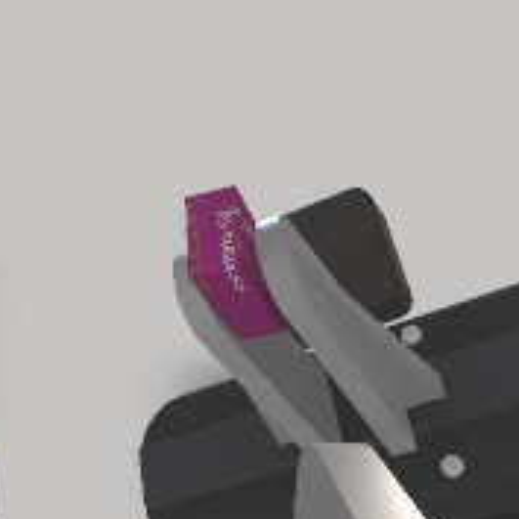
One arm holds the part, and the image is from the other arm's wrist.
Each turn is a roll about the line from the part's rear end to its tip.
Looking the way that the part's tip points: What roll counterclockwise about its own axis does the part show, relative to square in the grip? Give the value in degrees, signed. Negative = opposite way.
7
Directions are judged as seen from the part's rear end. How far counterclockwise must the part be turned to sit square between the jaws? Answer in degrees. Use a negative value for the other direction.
-7
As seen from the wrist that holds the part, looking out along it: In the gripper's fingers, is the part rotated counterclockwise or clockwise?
counterclockwise
